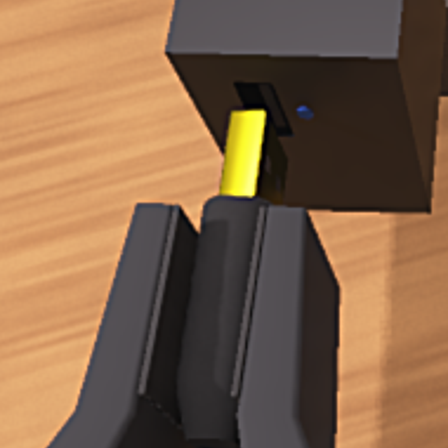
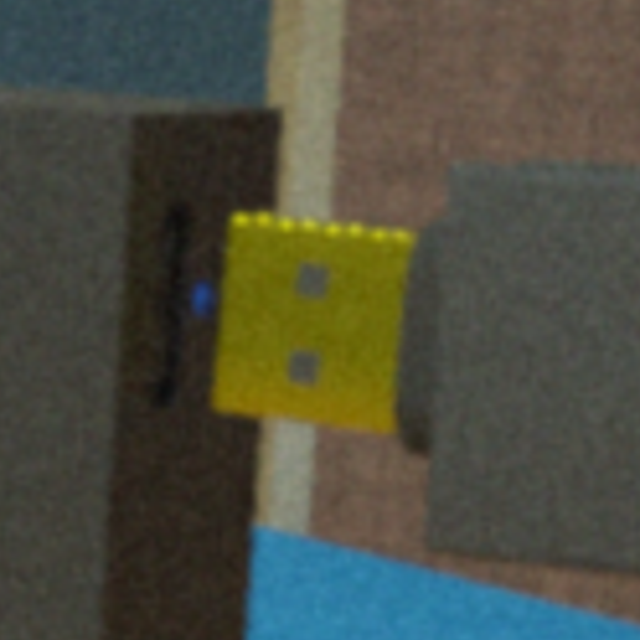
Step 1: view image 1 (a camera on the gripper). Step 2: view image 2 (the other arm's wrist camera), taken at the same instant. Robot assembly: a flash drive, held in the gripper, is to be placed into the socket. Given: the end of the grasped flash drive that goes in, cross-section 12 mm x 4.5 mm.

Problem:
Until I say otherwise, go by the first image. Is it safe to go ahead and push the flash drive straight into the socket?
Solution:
Yes. It's lined up and straight, so push it straight in.
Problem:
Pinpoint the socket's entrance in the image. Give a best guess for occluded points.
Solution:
[264, 110]
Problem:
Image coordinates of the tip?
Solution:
[261, 135]
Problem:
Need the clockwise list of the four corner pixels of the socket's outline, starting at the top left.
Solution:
[231, 81], [272, 82], [295, 137], [258, 136]
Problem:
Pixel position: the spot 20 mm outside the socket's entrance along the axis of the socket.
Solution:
[244, 248]
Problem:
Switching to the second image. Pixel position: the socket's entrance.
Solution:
[172, 305]
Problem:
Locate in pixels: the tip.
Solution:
[230, 311]
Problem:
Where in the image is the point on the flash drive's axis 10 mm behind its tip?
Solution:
[388, 330]
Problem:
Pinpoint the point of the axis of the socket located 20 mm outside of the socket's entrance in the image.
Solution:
[488, 336]
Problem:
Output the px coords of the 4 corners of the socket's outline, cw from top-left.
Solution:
[164, 205], [192, 202], [179, 404], [150, 410]
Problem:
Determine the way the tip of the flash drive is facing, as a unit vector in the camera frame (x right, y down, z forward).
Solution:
[-0.90, -0.12, 0.42]
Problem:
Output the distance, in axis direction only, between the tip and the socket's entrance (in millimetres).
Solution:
4
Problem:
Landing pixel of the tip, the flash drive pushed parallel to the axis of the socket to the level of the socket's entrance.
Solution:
[172, 305]
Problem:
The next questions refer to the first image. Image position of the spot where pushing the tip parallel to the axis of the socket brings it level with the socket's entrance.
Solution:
[264, 110]
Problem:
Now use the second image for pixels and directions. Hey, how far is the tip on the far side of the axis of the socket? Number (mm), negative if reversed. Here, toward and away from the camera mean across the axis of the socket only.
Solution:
0
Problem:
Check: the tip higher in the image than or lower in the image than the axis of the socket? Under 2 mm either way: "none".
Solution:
none
